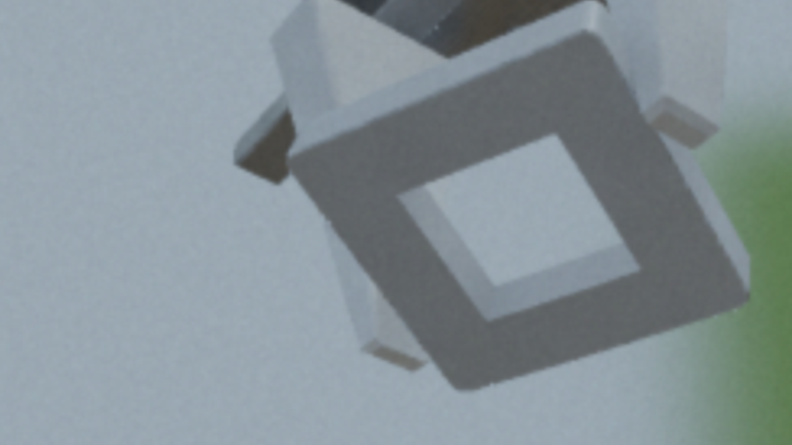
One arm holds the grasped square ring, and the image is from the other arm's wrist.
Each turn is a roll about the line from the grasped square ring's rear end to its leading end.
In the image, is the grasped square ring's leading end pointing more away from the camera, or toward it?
toward

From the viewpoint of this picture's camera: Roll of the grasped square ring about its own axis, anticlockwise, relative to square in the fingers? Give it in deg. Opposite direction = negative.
-19.9

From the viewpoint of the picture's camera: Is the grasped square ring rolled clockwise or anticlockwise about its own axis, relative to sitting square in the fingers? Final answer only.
clockwise
